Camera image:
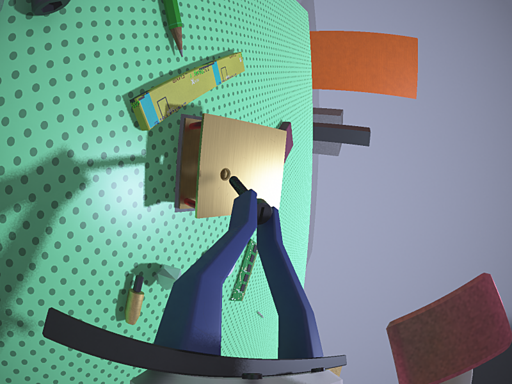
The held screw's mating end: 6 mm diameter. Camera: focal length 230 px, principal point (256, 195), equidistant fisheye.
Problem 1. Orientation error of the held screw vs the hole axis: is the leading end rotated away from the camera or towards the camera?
away

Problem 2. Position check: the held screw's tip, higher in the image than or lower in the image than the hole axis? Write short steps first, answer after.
Leading end at (233, 180), hole at (225, 174)
Gap along the axis ≈ 11.2 mm
Pushed straight in, it lands at (223, 178)
Its miss has a component of 4.0 px down in the image
Scale that way ≈ 1.54 px/mm
Offset = 4.0 / 1.54 = 2.6 mm
Answer: lower

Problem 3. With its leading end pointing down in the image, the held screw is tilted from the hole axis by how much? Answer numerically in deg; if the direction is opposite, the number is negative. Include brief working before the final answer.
Leading end at (233, 180)
30 mm back along its center line: (250, 201)
If it were straight, that would be at (268, 187)
The difference has a component of 16.8 px down in the image
At about 1.98 px/mm, that's 16.8 / 1.98 = 8.5 mm
Its tail end leans asin(8.5 / 30) = 16° that way, so its leading end points up in the image
Answer: -16
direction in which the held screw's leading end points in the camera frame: [-0.37, -0.41, 0.83]
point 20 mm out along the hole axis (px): (244, 177)
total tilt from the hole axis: 23 degrees
